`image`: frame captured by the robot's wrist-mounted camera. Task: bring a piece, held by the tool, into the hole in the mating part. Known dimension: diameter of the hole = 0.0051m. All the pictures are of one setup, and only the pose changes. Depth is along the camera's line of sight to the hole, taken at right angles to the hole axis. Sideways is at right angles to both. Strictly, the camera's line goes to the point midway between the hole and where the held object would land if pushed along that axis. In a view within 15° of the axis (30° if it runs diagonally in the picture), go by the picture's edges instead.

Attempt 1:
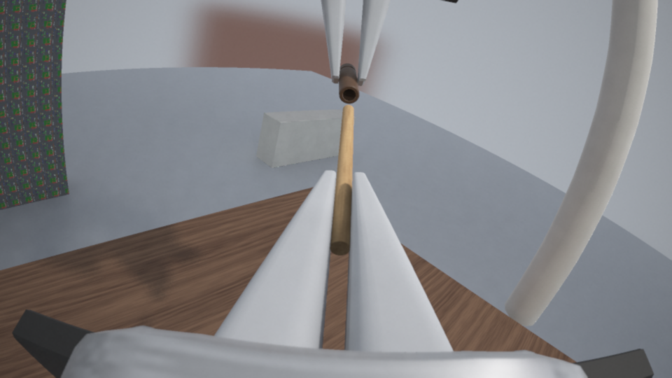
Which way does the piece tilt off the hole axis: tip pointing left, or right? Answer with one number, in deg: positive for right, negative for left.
3
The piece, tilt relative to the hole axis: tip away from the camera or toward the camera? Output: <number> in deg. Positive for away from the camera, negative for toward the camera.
4
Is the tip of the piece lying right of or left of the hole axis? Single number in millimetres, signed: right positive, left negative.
-1
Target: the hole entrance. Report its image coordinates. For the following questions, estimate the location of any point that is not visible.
(349, 95)

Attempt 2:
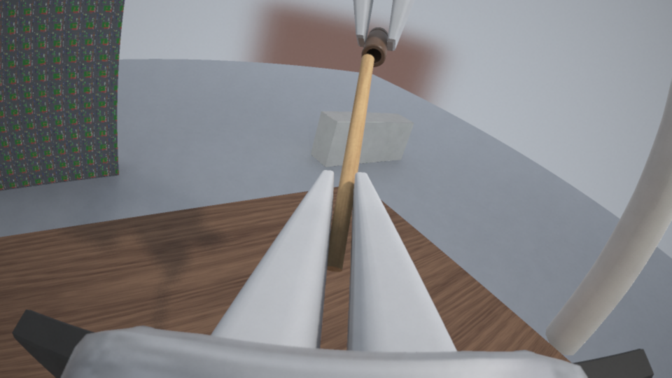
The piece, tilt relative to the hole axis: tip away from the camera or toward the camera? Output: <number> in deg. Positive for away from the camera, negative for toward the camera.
-21
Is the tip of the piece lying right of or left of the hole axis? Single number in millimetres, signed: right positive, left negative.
-1
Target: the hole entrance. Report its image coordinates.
(373, 56)

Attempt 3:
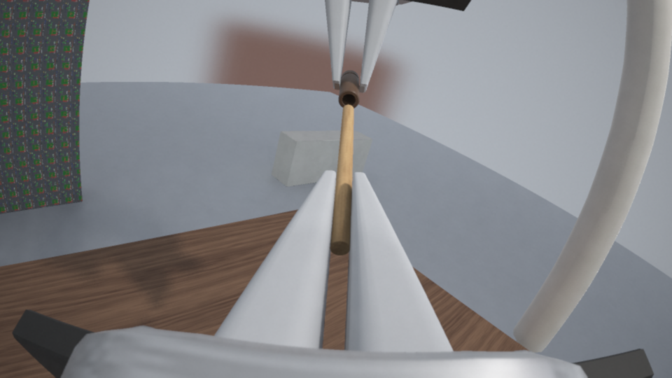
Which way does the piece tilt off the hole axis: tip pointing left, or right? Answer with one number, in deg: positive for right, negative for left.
0
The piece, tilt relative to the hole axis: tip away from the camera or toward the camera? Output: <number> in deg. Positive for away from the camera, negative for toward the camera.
0
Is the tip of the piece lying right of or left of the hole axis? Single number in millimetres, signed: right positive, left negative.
0
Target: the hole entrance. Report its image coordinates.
(348, 100)

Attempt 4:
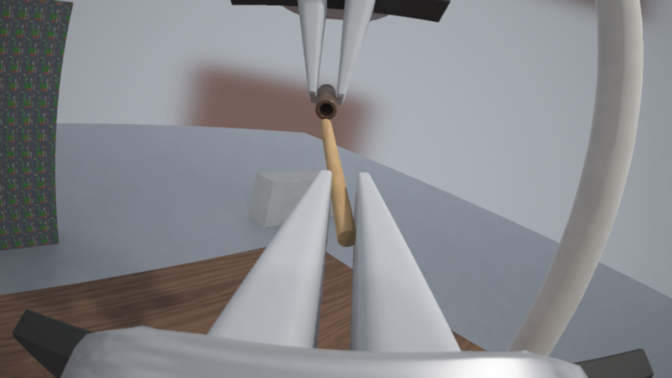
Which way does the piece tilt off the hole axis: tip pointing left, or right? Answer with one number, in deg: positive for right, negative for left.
-4
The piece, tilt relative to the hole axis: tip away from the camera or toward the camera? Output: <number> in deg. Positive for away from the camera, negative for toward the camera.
0
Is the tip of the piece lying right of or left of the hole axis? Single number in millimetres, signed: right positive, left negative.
0
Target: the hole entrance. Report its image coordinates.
(326, 109)

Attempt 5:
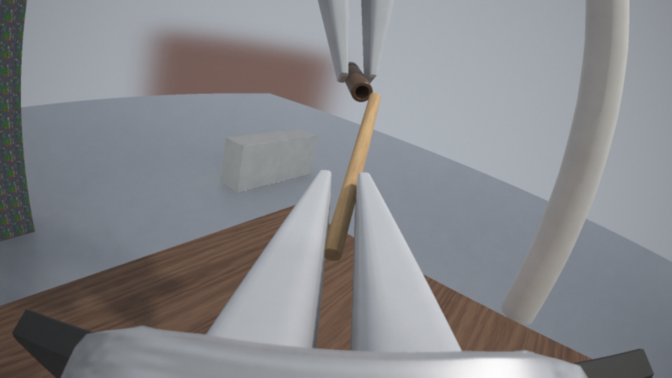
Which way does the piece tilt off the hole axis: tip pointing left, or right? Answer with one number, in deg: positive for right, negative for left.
20
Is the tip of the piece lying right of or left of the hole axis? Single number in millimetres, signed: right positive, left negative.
3
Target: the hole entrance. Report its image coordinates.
(362, 92)

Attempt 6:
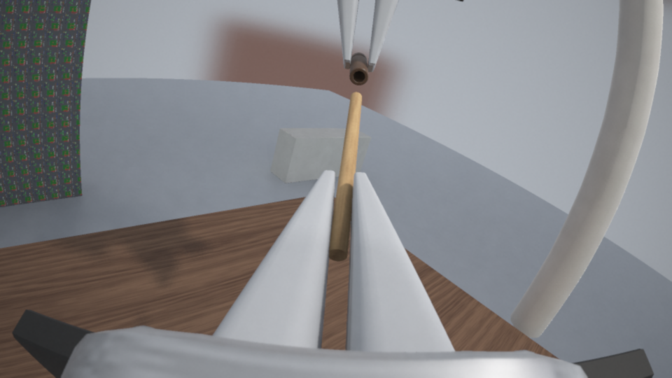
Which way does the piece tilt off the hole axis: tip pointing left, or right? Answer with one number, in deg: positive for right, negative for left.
3
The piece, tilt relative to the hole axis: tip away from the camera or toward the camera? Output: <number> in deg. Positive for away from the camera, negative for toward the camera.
-6
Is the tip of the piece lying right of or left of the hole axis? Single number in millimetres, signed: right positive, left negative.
-1
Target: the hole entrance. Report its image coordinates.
(359, 76)

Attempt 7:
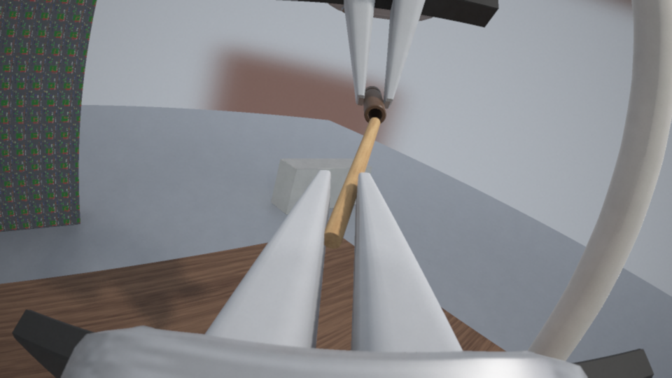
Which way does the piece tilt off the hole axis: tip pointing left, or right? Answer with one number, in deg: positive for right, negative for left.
9
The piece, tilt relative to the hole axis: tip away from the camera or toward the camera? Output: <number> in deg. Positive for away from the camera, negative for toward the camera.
2
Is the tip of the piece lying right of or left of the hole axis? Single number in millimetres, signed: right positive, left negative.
-1
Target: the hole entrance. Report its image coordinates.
(375, 115)
